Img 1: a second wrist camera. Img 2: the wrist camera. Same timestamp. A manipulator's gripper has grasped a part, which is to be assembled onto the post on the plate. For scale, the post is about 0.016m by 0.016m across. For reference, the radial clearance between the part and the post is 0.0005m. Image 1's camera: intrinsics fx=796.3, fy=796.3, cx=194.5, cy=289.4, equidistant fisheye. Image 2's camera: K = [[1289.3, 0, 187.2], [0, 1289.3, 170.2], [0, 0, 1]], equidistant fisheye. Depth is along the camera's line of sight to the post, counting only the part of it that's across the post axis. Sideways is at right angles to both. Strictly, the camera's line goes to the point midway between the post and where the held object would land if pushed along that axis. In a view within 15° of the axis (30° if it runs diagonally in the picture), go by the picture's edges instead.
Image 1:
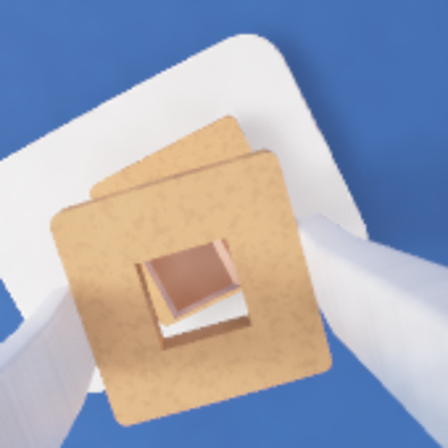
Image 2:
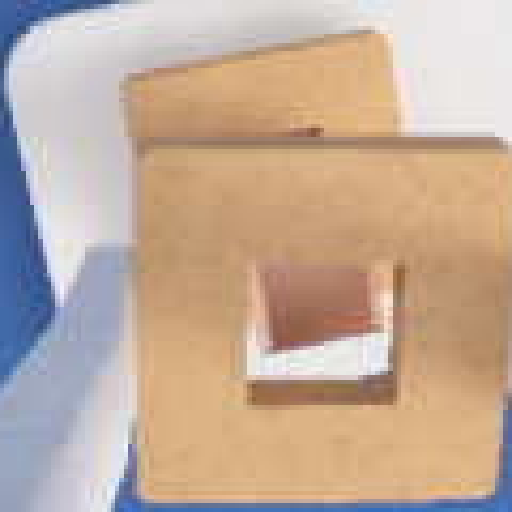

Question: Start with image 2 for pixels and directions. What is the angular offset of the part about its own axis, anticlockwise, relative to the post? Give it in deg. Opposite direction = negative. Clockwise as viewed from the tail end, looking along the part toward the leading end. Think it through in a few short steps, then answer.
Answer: Across its leading end, its midline runs from (136, 311) to (496, 309)
Matched to the post, that would run from (140, 344) to (495, 276)
So it's rolled about 11° clockwise
Final answer: -11
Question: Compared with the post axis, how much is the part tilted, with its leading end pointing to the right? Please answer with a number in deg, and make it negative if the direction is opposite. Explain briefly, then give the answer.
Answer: Leading end at (318, 311)
10 mm back along its center line: (327, 344)
If it were straight, that would be at (330, 343)
The difference has a component of 3.0 px to the left
At about 9.22 px/mm, that's 3.0 / 9.22 = 0.3 mm
Its tail end leans asin(0.3 / 10) = 2° that way, so its leading end points to the right
Final answer: 2
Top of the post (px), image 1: (190, 270)
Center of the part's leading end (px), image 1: (193, 284)
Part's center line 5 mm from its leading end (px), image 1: (193, 291)
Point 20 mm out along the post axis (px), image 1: (186, 298)
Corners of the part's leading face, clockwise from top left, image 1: (53, 210), (271, 146), (327, 355), (122, 411)
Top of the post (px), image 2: (315, 289)
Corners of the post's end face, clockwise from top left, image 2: (253, 250), (358, 229), (374, 327), (272, 347)
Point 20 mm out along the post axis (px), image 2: (338, 352)
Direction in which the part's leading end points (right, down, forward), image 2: [0.00, -0.26, 0.97]
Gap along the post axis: 9.2 mm
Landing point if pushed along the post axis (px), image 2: (309, 284)
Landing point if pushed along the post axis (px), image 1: (195, 272)
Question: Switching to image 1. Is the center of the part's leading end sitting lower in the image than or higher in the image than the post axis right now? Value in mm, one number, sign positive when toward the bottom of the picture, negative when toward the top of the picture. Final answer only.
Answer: 0.4
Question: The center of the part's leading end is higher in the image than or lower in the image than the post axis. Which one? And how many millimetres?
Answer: 0.4 mm lower
